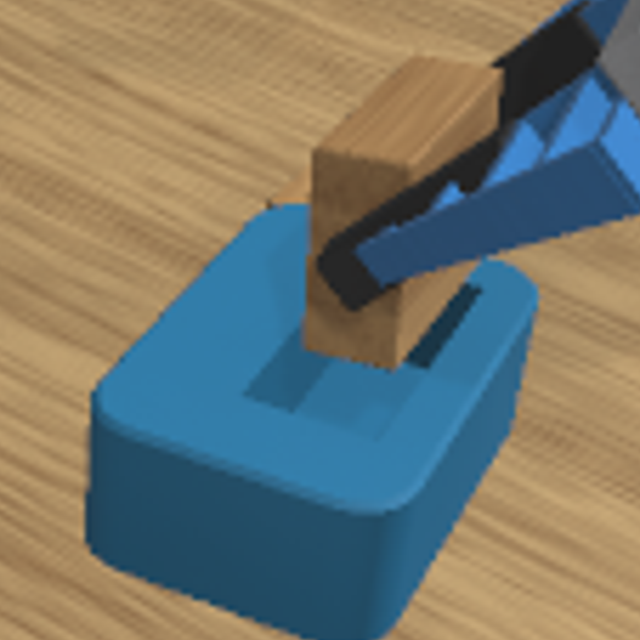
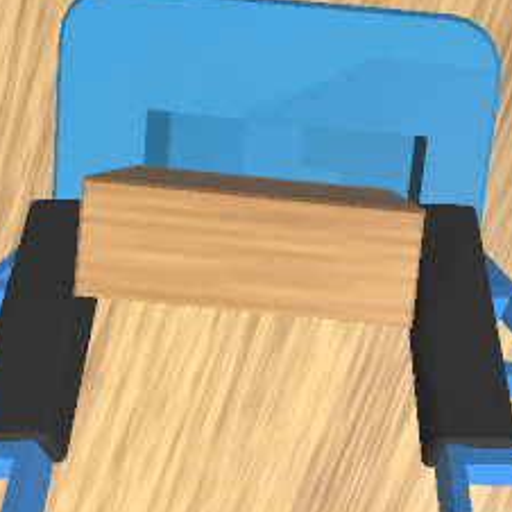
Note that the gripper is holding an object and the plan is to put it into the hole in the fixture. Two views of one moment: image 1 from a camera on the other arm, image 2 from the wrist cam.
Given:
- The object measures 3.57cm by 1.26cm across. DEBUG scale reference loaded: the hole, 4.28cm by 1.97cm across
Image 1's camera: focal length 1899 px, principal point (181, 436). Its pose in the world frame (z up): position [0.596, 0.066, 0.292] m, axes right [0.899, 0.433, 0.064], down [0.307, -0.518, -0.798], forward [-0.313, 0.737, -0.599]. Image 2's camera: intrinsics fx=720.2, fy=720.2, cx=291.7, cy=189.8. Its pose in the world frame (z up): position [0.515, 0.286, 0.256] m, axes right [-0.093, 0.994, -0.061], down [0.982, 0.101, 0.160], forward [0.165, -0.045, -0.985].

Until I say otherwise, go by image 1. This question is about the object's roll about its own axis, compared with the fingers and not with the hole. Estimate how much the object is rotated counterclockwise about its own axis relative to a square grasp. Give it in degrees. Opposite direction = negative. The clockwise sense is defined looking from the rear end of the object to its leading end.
-5

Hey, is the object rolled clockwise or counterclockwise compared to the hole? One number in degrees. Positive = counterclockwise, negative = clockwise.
0

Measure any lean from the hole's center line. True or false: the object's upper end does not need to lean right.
false

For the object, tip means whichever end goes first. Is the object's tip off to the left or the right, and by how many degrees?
The right, 4°

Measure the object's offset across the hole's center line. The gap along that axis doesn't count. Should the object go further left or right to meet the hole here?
left

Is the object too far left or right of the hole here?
right

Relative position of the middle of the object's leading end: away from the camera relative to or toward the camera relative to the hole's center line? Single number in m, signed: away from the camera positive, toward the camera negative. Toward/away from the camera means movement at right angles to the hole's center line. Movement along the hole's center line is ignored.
-0.0030

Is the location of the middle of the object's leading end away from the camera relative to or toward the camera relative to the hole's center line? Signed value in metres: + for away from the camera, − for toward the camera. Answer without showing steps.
-0.0030

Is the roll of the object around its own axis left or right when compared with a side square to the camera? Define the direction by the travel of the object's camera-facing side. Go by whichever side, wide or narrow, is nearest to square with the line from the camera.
left

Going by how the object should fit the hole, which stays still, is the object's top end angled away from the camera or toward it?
The top end is angled 5 degrees away from the camera.

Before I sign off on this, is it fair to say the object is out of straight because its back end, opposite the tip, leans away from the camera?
Yes
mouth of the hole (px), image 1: (368, 339)
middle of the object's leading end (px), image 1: (396, 303)
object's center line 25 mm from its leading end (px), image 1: (409, 130)
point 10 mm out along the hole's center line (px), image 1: (377, 278)
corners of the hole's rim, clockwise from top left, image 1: (358, 251), (484, 288), (379, 441), (240, 395)
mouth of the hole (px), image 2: (280, 186)
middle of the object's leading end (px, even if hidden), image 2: (259, 220)
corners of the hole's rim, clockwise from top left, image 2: (146, 109), (427, 136), (412, 263), (139, 234)
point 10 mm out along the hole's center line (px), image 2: (274, 197)
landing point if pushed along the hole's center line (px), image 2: (265, 209)
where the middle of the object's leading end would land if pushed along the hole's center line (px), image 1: (388, 354)

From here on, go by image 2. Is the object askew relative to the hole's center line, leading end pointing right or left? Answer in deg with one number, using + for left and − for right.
4
